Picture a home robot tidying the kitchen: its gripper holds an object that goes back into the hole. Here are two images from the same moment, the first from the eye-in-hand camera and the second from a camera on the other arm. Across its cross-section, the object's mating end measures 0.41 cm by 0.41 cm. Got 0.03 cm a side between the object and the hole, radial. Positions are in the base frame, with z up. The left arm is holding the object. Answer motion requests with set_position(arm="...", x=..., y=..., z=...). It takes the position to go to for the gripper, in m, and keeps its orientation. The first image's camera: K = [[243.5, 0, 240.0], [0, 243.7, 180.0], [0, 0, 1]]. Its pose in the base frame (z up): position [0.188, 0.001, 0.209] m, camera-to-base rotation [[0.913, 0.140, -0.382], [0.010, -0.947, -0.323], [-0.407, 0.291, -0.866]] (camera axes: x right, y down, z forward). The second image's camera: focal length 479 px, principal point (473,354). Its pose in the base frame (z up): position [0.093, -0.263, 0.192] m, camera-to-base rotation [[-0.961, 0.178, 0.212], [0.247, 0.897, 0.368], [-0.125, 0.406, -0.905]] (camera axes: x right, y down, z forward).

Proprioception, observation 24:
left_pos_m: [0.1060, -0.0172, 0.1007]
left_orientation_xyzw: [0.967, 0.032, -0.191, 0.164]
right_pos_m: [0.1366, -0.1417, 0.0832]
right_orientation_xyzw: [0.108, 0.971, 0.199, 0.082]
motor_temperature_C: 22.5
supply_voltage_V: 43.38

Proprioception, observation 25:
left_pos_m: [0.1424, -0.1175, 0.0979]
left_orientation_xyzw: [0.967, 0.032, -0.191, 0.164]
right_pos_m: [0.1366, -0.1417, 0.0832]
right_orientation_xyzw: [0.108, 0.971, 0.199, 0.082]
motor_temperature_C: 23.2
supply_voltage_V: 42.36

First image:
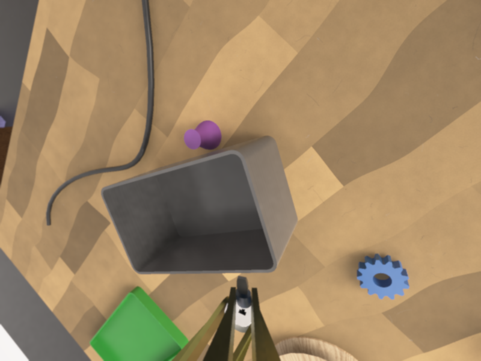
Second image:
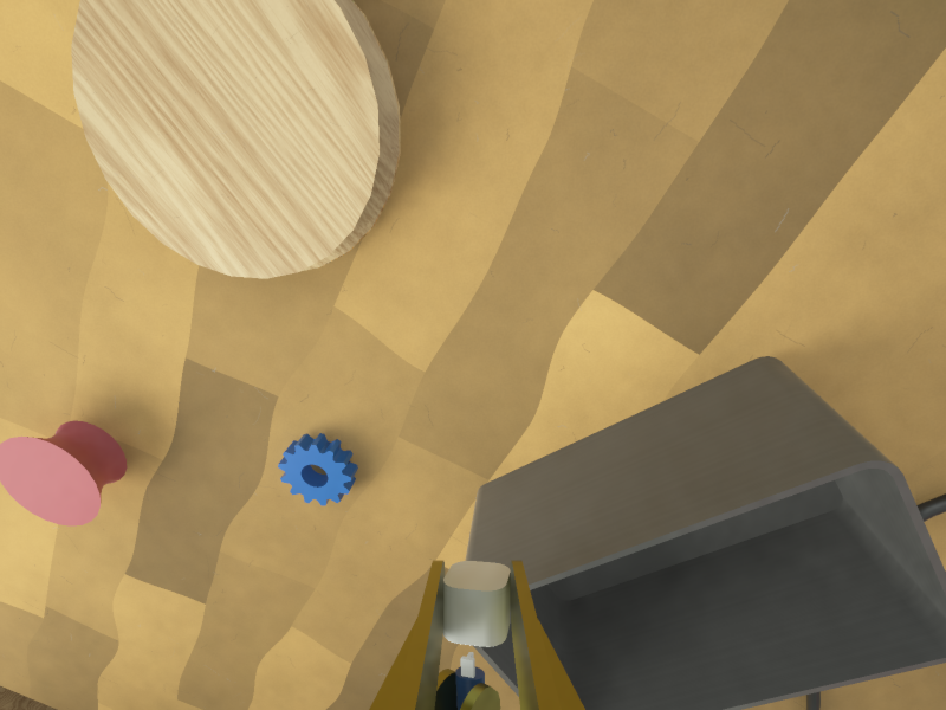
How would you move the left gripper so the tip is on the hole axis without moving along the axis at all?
set_position(arm="left", x=0.1418, y=-0.1176, z=0.0984)
